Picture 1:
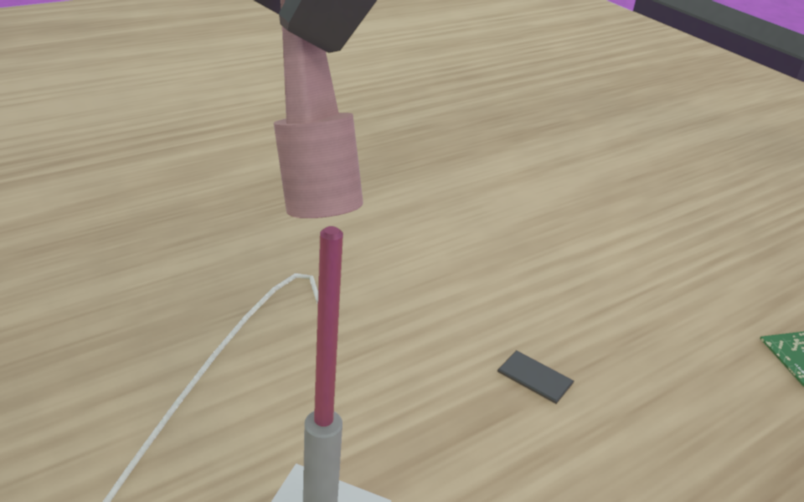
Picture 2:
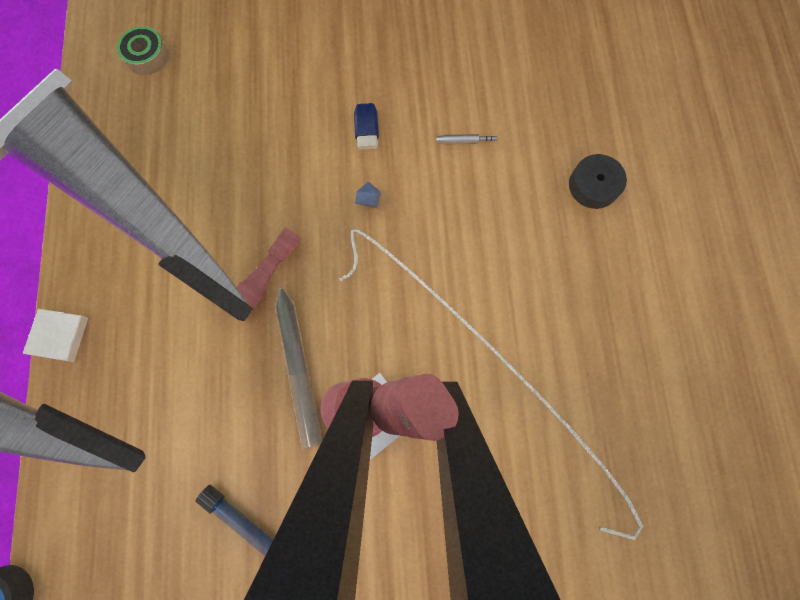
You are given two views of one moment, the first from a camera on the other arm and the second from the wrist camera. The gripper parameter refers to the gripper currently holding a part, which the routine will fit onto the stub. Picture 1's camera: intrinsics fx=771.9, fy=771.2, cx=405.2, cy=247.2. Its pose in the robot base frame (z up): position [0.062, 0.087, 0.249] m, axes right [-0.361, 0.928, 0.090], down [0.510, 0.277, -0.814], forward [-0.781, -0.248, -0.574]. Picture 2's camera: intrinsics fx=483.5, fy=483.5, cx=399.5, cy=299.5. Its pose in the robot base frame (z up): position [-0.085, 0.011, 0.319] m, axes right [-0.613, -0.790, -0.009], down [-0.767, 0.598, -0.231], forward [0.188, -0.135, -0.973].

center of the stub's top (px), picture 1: [331, 230]
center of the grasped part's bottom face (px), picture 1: [325, 208]
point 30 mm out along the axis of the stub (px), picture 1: [336, 112]
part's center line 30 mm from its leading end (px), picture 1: [307, 72]
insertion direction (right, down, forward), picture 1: [-0.09, 0.81, 0.57]
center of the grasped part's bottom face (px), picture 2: [346, 408]
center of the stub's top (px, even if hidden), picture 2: [353, 417]
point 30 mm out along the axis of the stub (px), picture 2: [343, 417]
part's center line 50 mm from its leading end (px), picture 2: [400, 407]
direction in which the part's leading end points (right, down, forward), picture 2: [-0.36, 0.21, 0.91]
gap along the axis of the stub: 7.7 mm
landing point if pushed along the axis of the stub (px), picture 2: [349, 408]
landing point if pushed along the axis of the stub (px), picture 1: [324, 236]

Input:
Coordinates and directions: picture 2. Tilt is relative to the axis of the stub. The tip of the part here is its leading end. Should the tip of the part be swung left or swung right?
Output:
It should be swung right.

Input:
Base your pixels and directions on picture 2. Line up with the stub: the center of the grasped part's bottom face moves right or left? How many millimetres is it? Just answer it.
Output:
right, 1.8 mm

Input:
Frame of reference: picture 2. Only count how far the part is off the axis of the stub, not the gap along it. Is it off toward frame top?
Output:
Yes

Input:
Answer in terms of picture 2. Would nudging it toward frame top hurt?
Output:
Yes

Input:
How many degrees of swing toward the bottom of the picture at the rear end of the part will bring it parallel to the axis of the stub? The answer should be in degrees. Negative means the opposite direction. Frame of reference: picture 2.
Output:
0

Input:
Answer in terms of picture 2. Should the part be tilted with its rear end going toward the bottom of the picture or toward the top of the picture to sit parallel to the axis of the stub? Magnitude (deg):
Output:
0°
